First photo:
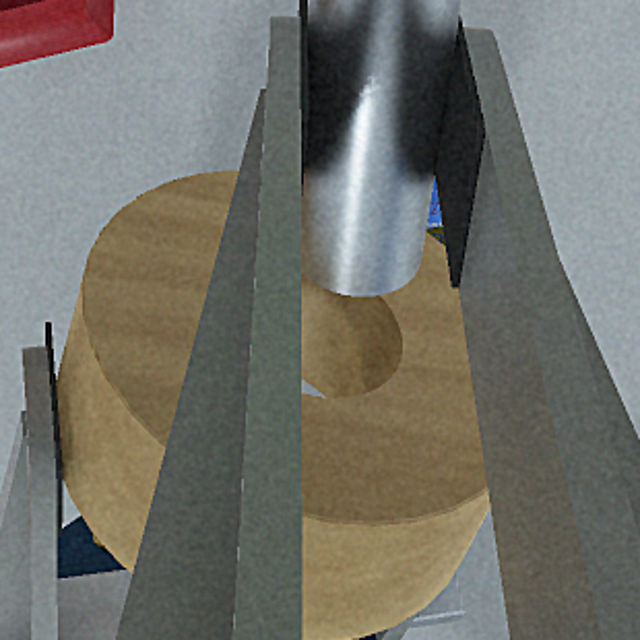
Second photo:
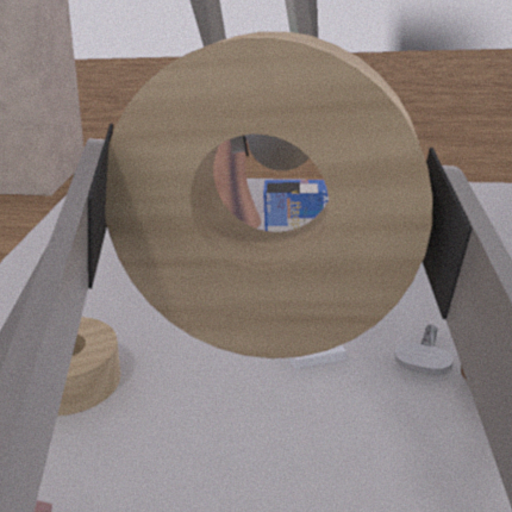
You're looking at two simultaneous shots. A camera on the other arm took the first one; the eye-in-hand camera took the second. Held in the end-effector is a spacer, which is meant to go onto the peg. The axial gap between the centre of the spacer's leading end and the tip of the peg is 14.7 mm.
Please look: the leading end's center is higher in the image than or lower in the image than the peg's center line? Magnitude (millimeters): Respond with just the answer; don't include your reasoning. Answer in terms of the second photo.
Lower, 4 mm
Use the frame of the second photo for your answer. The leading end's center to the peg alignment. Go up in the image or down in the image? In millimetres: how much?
Up, 4 mm
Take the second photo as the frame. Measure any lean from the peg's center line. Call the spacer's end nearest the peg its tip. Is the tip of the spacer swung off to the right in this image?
Yes.
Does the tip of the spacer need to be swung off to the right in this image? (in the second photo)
No.
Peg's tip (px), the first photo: (354, 247)
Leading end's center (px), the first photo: (309, 319)
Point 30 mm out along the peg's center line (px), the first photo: (331, 436)
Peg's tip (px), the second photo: (282, 137)
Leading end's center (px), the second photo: (272, 173)
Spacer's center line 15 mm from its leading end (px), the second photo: (261, 194)
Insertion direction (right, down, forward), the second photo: [0.06, -0.13, 0.99]
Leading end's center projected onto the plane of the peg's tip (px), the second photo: (266, 156)
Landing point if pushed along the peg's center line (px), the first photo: (318, 223)
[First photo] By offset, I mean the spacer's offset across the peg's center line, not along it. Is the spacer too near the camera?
No
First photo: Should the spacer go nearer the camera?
Yes
